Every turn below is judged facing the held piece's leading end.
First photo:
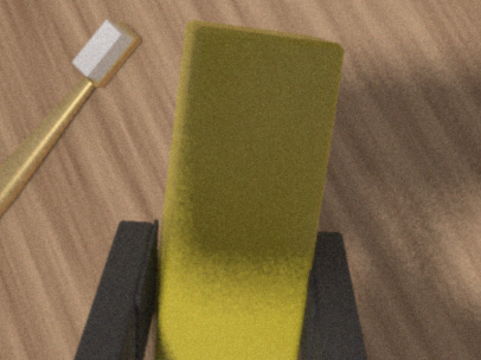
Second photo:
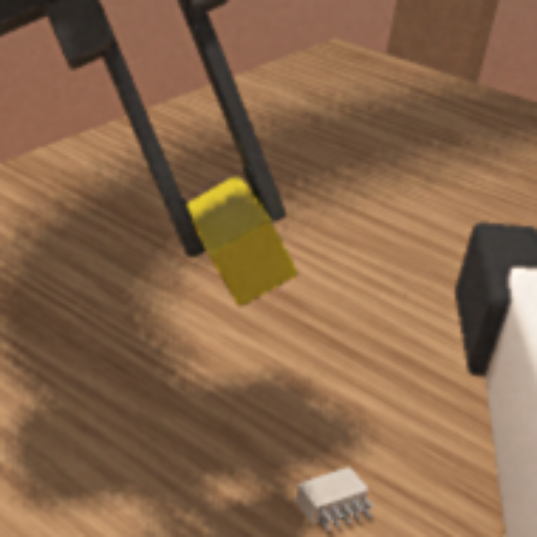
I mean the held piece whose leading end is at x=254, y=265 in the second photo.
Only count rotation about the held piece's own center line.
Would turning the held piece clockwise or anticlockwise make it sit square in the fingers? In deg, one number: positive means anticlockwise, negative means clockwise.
-8

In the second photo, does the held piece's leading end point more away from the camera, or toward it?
toward
